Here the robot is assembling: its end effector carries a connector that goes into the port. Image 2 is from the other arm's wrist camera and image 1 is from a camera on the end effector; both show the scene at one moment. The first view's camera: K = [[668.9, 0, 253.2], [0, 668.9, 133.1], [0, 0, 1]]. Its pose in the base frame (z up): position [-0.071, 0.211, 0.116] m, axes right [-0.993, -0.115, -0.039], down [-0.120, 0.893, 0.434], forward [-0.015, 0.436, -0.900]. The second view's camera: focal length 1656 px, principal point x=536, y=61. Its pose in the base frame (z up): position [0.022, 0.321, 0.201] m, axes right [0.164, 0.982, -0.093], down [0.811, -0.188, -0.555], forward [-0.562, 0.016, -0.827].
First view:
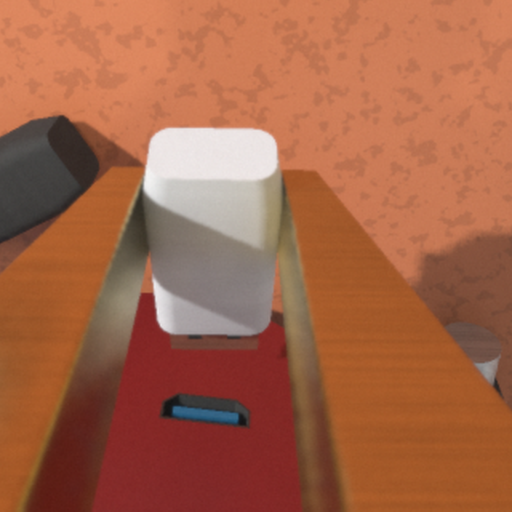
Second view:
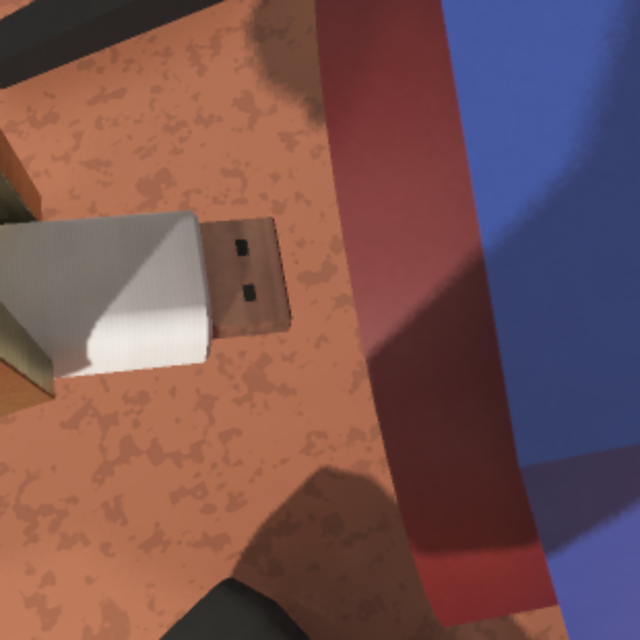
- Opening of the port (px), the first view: x=206, y=409
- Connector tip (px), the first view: x=215, y=337
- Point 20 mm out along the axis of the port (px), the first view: x=216, y=318
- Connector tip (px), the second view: x=281, y=277
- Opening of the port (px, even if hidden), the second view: x=393, y=244
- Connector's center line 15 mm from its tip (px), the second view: x=148, y=289
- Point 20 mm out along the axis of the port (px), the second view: x=221, y=277
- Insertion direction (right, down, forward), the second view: [0.98, -0.19, 0.02]
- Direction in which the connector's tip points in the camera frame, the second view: [0.95, -0.05, 0.31]
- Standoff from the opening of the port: 13.6 mm
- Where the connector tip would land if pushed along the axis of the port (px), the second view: x=397, y=255
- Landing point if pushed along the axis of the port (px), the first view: x=207, y=397
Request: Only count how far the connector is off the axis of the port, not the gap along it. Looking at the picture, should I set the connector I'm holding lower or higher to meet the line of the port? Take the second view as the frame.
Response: higher
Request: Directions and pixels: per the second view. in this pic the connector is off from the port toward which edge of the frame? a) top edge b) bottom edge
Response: b
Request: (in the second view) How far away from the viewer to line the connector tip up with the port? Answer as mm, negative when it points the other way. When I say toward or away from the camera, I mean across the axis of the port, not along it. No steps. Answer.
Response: -2.4
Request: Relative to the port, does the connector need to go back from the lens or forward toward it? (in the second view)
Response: Forward toward the lens, 2.4 mm.
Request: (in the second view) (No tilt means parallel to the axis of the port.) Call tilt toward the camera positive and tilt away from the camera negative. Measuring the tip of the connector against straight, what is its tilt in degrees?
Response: -18.1°
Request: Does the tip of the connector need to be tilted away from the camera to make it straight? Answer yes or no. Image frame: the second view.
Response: no
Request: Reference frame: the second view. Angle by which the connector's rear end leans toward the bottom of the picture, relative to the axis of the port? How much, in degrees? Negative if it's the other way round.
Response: -5.7
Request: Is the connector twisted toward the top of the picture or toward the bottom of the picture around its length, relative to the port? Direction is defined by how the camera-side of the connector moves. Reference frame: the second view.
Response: Up
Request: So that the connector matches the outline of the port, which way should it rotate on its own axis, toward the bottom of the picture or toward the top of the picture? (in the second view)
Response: Down
